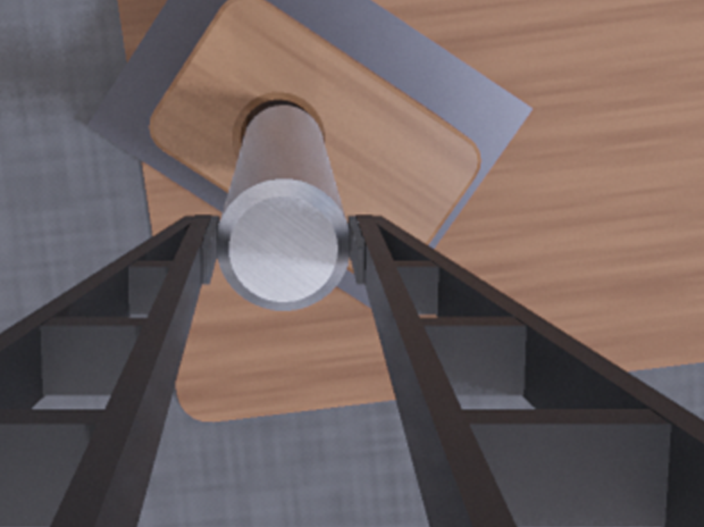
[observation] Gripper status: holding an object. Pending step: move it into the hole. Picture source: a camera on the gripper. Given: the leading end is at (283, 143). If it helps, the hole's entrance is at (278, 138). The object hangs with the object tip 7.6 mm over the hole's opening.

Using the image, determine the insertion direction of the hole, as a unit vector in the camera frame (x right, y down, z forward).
[0.00, -0.13, 0.99]
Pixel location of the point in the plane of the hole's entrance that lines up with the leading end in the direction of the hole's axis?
(283, 138)
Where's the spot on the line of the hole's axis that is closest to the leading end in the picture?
(278, 143)
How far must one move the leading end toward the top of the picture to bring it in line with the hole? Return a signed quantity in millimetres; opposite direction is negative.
+0.1
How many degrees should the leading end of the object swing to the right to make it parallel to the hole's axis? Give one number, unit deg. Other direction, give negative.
0
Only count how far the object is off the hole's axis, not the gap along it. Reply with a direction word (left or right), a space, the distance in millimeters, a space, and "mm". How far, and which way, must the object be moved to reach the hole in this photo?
left 1.2 mm
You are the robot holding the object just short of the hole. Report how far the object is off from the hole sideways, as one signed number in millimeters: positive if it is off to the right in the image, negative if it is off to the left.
+1.2 mm
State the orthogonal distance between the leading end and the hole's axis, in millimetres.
1.2
